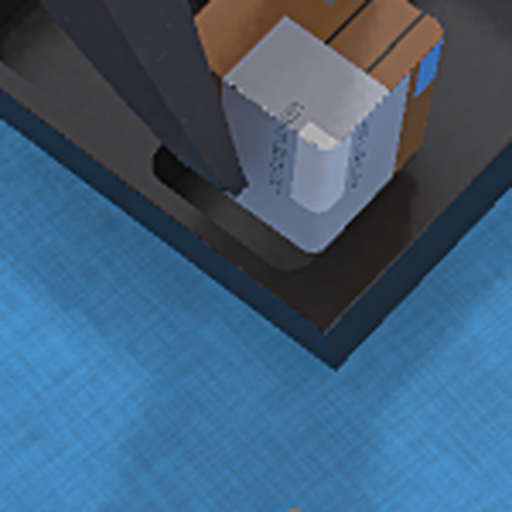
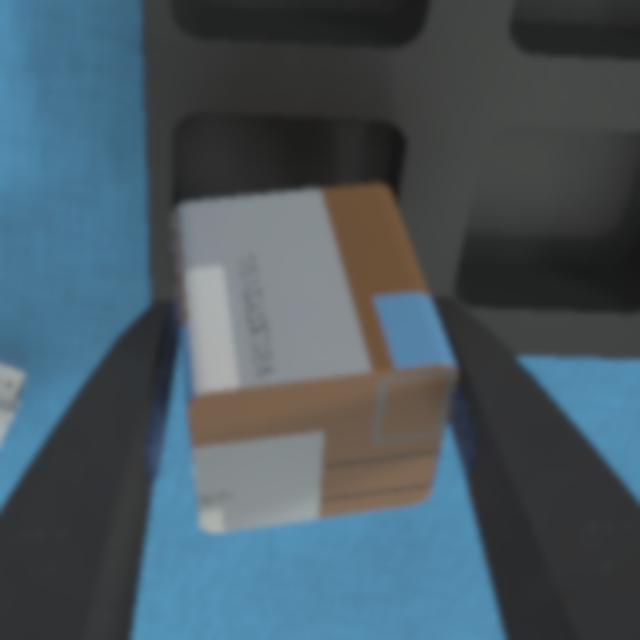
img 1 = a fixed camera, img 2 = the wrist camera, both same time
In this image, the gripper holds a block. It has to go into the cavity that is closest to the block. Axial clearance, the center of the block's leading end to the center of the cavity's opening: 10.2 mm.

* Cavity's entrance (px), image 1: (285, 152)
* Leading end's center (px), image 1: (298, 143)
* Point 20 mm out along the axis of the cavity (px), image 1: (272, 103)
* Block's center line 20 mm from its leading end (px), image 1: (304, 92)
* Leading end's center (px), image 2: (282, 269)
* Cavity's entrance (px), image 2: (284, 214)
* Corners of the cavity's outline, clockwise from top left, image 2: (171, 110), (411, 121), (382, 304), (173, 296)
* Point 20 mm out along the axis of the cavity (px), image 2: (286, 277)
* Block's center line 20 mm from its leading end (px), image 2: (299, 351)
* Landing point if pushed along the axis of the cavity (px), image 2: (281, 238)
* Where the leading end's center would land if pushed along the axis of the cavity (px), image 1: (305, 168)

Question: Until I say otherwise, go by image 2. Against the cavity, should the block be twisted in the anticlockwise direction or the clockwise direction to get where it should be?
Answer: clockwise

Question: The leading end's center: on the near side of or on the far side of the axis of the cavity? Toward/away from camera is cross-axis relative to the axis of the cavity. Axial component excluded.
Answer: Far side

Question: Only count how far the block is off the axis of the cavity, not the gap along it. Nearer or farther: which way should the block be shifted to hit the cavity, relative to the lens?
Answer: Nearer

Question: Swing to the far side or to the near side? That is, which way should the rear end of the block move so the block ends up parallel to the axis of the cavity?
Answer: Near side

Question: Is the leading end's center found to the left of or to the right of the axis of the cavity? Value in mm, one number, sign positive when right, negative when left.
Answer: -0.7

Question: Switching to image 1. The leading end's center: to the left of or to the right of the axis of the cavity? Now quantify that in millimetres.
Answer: 3.3 mm right

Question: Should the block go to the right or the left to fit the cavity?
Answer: It should go to the left.
